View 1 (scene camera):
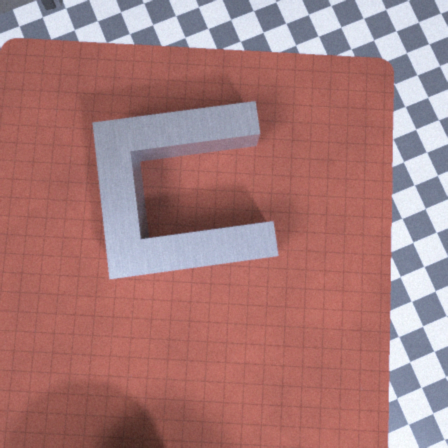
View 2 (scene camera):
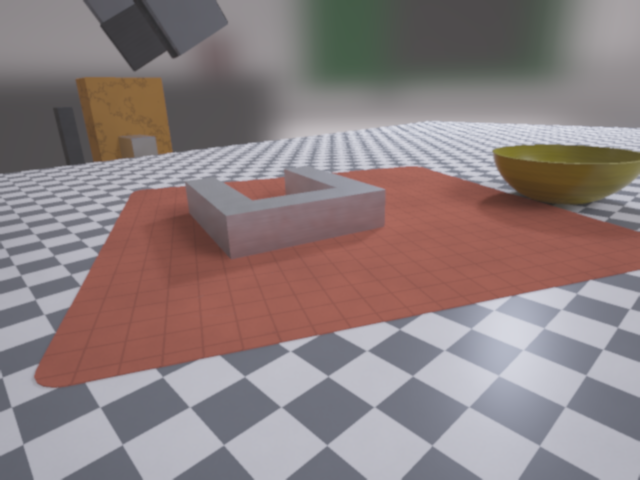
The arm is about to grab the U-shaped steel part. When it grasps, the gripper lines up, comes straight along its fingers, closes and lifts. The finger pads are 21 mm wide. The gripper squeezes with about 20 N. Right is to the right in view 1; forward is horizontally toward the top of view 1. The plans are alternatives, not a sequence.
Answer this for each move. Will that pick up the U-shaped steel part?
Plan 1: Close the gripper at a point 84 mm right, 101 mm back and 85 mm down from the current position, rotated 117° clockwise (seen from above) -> No.
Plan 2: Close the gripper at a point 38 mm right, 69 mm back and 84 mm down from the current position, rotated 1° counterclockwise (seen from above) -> No.
